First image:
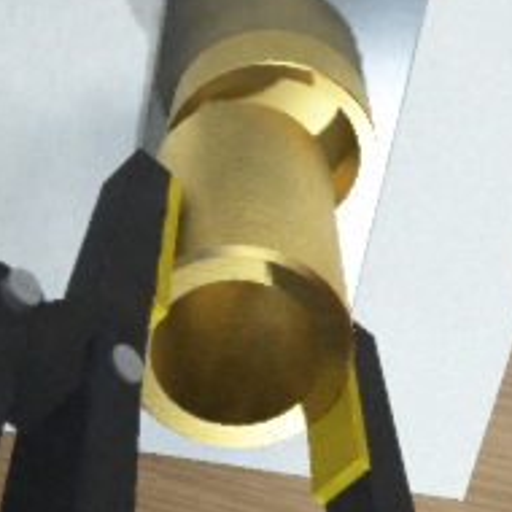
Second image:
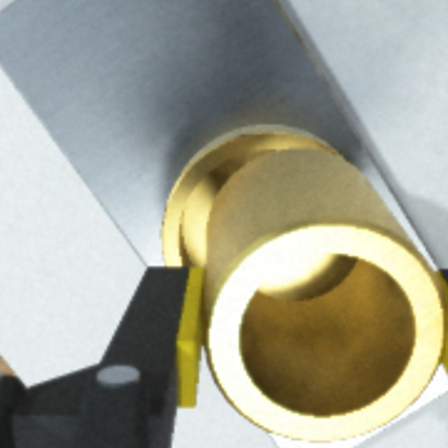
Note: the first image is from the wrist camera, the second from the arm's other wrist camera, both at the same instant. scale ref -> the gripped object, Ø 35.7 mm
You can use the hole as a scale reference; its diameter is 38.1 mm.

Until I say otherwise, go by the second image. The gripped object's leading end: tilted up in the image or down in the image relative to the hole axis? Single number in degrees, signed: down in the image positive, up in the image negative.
-4
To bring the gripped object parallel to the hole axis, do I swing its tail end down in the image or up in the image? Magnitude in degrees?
Up, 4 degrees
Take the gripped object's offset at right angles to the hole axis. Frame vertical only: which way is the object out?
Toward the top
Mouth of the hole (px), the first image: (270, 158)
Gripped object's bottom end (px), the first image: (241, 184)
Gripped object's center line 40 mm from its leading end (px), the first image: (237, 319)
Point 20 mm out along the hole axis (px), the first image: (269, 218)
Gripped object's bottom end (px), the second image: (296, 239)
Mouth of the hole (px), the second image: (269, 242)
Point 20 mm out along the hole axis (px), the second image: (272, 266)
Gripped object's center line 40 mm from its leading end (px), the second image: (321, 317)
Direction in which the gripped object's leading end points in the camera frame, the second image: [-0.07, -0.39, 0.92]
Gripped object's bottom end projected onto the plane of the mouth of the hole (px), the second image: (293, 227)
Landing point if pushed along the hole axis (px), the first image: (243, 153)
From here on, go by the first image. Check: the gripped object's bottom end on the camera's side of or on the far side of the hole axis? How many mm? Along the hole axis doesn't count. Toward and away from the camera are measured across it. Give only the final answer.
Camera's side, 0.9 mm
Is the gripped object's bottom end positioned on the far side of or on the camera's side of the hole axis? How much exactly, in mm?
Camera's side, 0.9 mm
